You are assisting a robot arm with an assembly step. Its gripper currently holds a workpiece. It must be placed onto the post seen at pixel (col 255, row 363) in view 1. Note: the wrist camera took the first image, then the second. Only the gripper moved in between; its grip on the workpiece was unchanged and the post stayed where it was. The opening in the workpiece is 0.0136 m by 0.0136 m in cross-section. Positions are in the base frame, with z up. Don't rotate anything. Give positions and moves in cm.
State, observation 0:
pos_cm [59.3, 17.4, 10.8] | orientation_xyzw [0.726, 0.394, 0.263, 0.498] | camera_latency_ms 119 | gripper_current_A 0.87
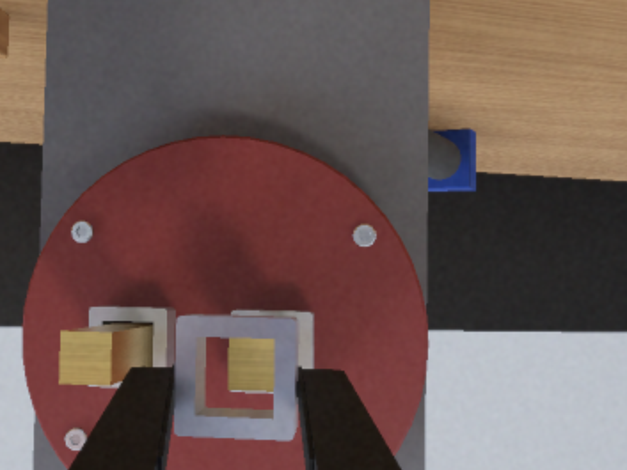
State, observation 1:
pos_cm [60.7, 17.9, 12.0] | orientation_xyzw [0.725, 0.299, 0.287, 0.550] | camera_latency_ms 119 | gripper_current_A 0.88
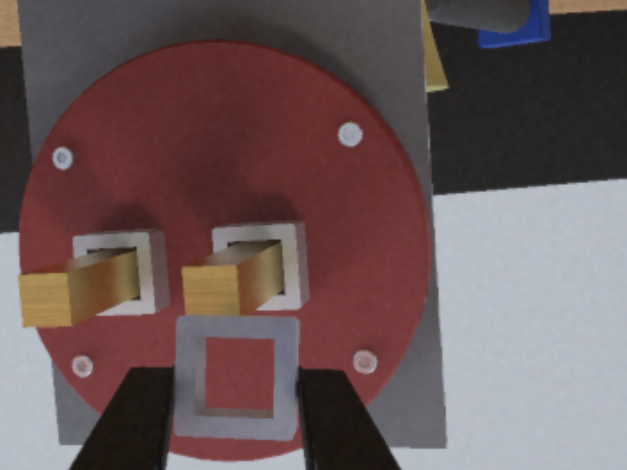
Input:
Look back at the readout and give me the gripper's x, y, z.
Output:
[60.7, 17.9, 12.0]

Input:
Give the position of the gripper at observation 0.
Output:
[59.3, 17.4, 10.8]

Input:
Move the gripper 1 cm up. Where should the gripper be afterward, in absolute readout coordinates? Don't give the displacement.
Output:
[60.7, 17.9, 13.0]
